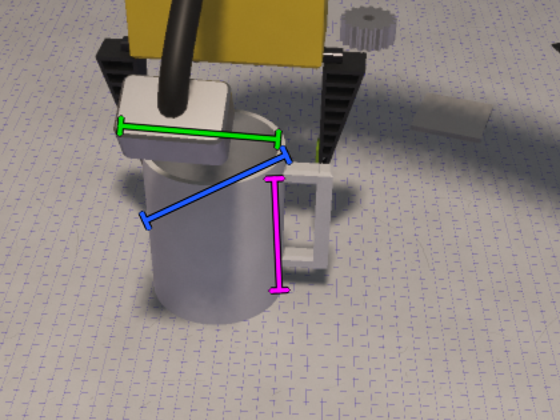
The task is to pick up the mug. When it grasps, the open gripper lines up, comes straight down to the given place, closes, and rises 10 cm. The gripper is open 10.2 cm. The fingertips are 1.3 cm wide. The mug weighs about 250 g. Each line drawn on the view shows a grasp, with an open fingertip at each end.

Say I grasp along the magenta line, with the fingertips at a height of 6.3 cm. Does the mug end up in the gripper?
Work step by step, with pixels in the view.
Open fingertips: (274, 178) and (279, 290)
Way in: a finger hits the mug at (268, 124).
Answer: No.
